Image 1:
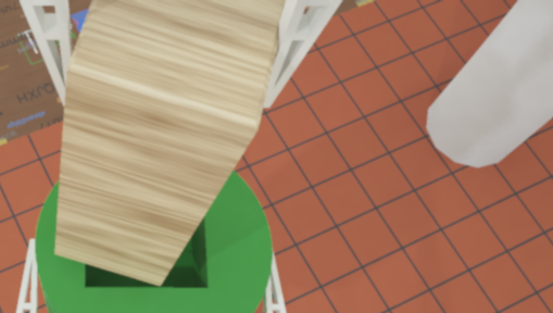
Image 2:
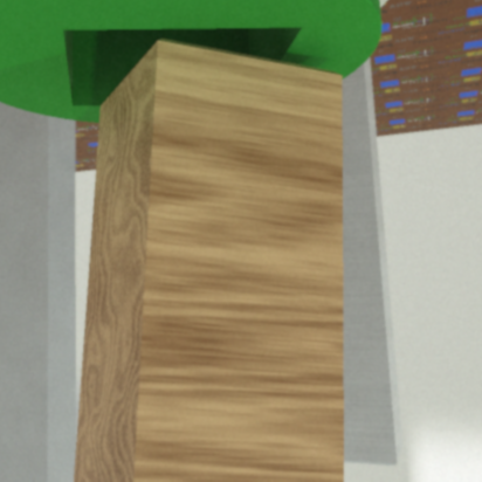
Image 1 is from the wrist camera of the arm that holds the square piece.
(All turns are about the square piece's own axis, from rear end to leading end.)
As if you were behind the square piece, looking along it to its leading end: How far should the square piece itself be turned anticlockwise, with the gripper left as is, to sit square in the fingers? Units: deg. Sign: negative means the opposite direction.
16
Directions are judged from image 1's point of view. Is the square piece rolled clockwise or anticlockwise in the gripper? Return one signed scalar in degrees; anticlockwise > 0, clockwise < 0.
-16
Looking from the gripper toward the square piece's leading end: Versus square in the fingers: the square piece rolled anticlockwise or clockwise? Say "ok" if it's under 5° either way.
Clockwise
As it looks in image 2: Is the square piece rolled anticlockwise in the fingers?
No
